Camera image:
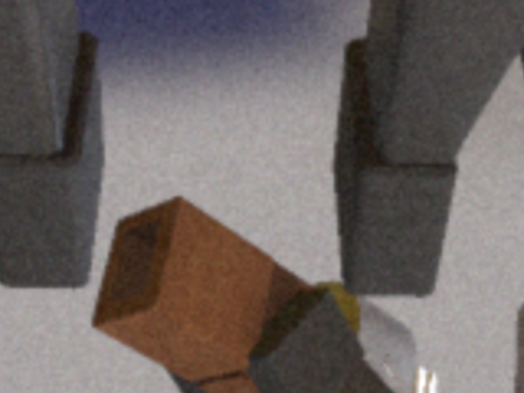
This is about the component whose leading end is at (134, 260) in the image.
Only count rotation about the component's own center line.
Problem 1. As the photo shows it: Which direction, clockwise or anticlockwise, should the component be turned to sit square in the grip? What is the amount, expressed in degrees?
9.2° clockwise

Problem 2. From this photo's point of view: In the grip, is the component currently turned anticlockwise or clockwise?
Anticlockwise

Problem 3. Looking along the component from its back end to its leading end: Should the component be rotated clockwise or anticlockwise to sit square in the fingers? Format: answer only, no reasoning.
Anticlockwise
